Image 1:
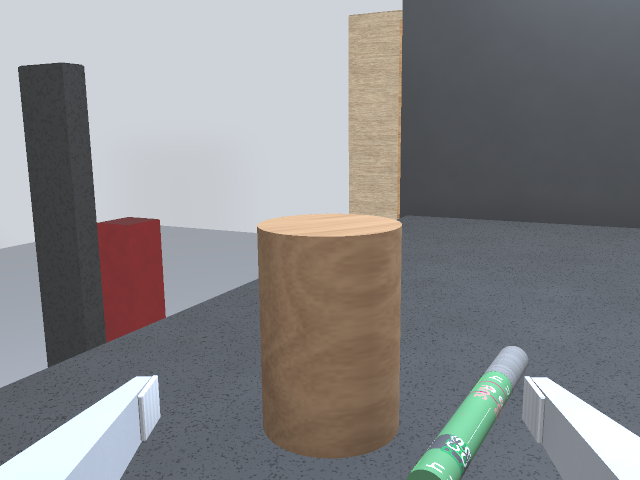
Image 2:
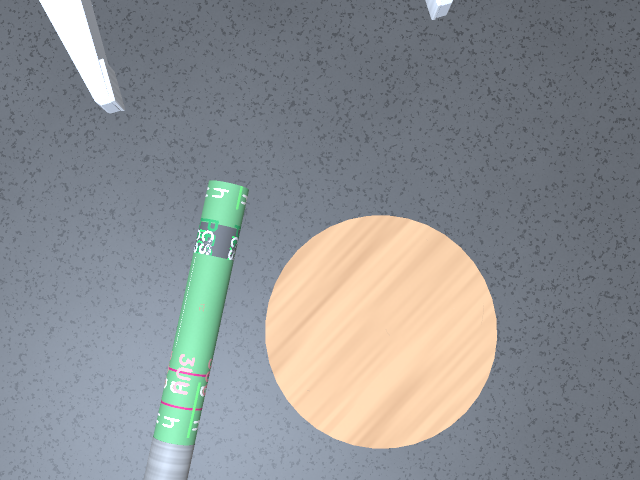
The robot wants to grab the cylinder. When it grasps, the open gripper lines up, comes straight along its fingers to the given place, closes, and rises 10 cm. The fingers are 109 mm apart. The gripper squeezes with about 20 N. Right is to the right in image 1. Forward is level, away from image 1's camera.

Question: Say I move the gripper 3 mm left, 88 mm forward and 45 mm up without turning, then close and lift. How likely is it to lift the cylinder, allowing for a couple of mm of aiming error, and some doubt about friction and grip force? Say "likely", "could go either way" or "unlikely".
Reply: could go either way
